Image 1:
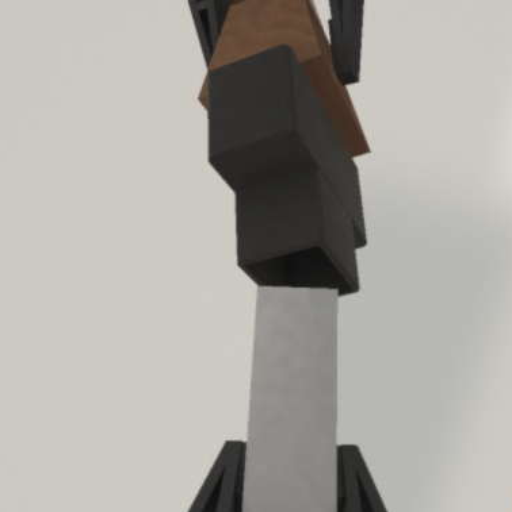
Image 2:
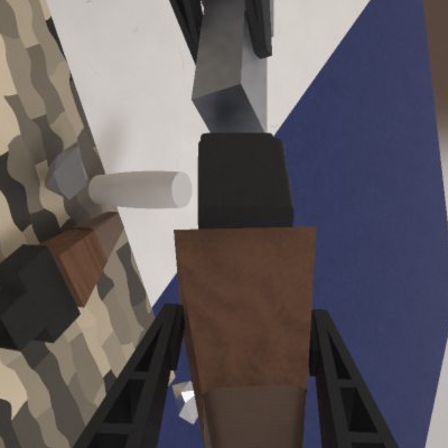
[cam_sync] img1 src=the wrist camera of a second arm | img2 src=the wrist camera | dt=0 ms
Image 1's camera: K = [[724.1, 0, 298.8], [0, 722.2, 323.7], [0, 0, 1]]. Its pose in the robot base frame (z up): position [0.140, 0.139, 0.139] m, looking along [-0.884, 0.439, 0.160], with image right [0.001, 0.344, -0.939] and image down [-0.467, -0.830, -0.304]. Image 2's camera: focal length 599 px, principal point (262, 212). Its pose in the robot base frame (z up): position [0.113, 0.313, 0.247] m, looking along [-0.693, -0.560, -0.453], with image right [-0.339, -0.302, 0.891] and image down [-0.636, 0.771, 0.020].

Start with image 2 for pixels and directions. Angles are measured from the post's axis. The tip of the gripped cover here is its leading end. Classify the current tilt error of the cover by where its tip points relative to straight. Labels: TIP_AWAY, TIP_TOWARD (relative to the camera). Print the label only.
TIP_AWAY

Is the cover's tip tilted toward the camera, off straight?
No.

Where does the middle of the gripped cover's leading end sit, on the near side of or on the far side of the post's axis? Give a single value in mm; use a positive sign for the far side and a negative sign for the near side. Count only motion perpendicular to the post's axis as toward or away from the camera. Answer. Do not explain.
+7.0

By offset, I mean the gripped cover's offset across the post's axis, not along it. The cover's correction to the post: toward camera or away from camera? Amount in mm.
Toward camera, 7.0 mm.

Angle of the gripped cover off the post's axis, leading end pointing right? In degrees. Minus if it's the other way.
-4.1

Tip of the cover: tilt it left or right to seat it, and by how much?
Right by 4.1°

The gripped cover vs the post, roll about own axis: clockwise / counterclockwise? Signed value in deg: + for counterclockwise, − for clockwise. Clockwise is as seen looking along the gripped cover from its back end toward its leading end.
-23.5

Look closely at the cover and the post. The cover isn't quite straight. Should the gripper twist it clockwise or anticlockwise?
anticlockwise

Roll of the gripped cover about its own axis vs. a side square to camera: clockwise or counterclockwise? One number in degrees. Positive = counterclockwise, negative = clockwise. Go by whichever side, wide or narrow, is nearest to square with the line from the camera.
-3.6
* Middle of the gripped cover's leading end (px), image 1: (301, 278)
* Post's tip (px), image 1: (296, 313)
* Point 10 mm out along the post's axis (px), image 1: (298, 269)
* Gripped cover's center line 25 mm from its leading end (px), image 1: (293, 182)
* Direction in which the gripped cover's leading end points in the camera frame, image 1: [0.07, 0.90, -0.43]
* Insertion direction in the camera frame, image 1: [-0.03, 0.88, -0.47]
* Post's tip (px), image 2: (230, 118)
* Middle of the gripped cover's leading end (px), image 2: (236, 168)
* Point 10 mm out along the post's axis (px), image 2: (228, 142)
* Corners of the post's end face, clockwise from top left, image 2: (191, 99), (240, 83), (267, 137), (220, 150)
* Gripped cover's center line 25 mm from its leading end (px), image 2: (240, 232)
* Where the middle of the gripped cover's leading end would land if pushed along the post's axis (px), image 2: (237, 138)
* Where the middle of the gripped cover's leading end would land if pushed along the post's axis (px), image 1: (299, 331)

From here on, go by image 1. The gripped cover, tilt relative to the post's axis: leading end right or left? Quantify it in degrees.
5.5° right

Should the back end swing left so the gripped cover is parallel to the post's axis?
No

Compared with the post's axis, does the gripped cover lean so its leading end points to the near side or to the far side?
Far side

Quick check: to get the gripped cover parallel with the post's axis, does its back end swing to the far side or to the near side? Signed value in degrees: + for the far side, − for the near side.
+2.1
